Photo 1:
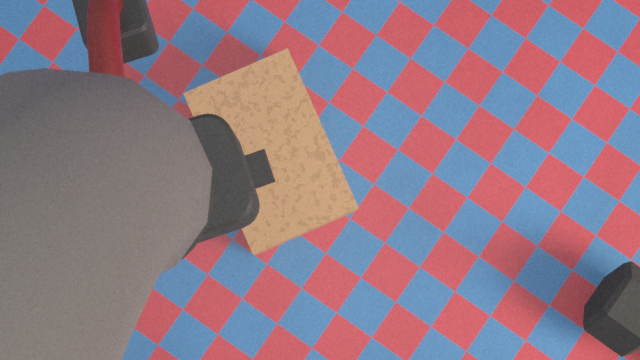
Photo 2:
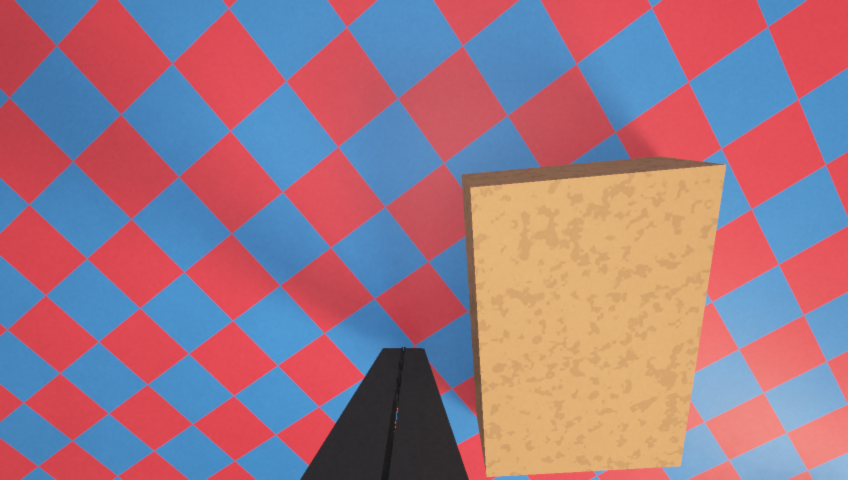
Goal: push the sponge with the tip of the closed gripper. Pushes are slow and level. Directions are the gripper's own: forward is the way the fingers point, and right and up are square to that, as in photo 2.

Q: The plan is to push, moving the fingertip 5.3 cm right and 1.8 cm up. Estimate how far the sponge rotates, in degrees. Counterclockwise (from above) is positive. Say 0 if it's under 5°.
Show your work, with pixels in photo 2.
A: The push goes from (404, 352) to (547, 310).
In photo 2, it goes mostly right.
The center of mass is at (571, 320). Projected to the push's height, it's at (561, 307).
The push's line passes through the center of mass.
Pushing right, through the center of mass, slides it with almost no turn.
Answer: 0

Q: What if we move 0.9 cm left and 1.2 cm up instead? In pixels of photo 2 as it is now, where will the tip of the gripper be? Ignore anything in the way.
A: (378, 324)

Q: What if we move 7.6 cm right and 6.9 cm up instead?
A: (634, 169)

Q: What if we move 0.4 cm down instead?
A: (404, 362)

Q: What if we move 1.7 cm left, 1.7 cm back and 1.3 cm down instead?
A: (354, 411)
